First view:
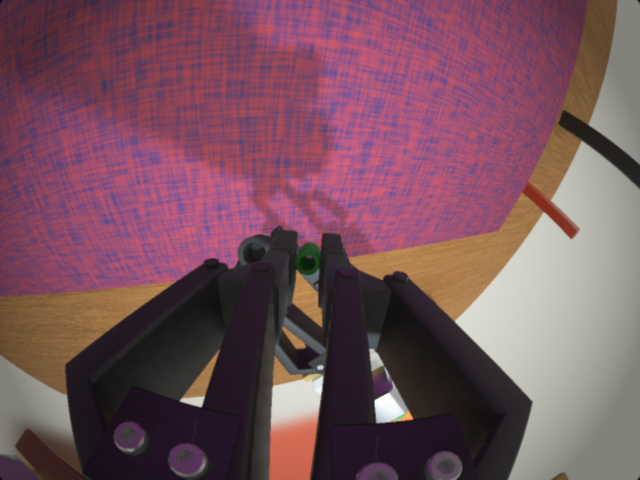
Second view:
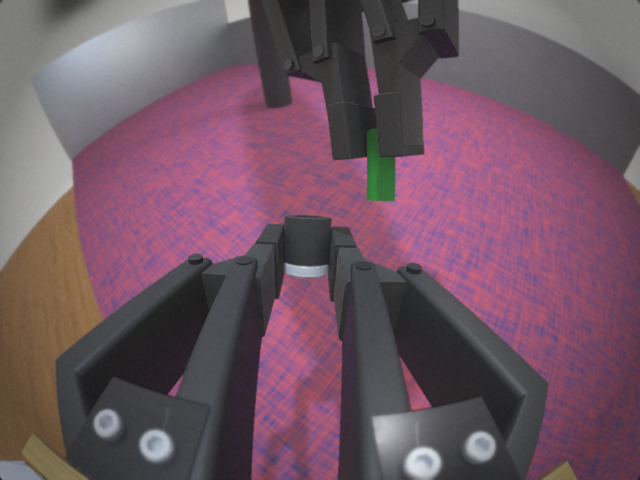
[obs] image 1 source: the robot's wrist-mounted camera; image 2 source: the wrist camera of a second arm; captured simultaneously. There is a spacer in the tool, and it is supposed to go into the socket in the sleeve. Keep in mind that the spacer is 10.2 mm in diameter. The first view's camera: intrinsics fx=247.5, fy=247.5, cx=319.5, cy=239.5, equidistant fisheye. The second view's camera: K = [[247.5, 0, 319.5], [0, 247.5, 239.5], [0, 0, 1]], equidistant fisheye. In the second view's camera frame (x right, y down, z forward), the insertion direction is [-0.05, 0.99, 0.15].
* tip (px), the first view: (310, 252)
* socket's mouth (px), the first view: (254, 254)
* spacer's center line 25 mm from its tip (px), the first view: (307, 263)
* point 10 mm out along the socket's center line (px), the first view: (249, 257)
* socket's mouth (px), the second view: (308, 216)
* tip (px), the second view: (380, 201)
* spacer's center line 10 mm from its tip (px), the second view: (381, 173)
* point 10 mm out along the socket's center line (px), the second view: (309, 192)
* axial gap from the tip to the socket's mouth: 7.7 mm
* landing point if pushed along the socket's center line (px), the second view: (379, 222)
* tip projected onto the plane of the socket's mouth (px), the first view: (310, 250)

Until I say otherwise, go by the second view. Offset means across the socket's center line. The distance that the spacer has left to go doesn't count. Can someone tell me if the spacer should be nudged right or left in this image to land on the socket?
It should be nudged left.

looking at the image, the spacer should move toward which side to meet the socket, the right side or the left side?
the left side

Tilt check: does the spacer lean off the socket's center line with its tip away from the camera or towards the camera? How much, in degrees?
away, 1°

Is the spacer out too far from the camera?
No

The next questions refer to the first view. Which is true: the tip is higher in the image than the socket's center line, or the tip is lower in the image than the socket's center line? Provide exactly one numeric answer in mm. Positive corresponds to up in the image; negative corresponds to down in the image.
2.4

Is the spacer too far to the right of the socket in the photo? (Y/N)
Y

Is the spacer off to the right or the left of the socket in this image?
The right
